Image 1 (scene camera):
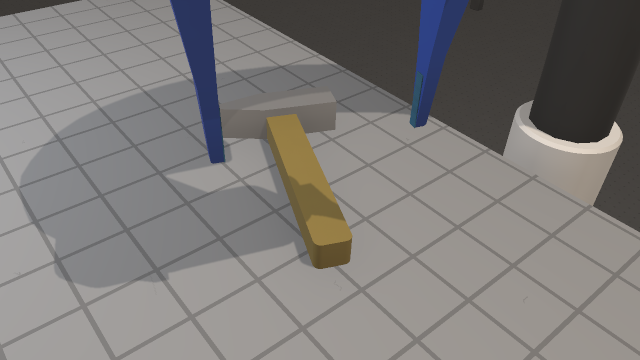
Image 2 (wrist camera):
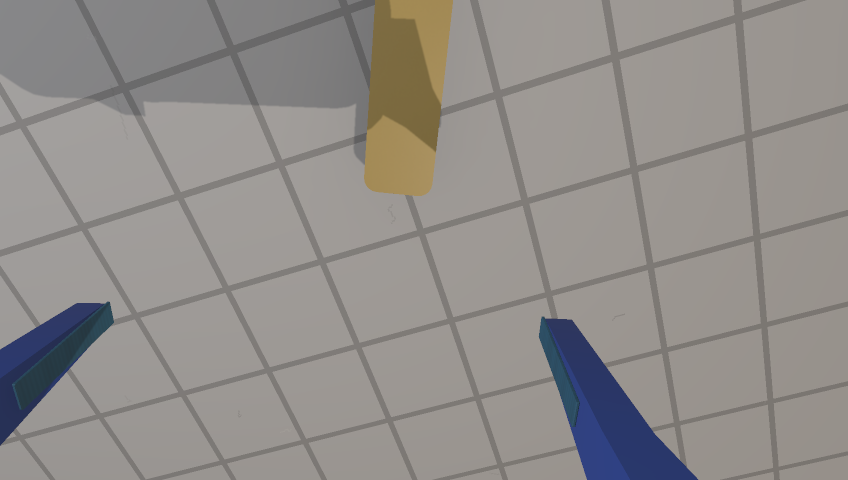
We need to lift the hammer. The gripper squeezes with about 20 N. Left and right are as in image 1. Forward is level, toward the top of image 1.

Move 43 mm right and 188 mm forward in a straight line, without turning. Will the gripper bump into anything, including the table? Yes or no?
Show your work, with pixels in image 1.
Path of the gripper's tip: [322, 141] to [375, 11]
Height above the table: 107 mm to 107 mm
Nothing is in the way.
Answer: No
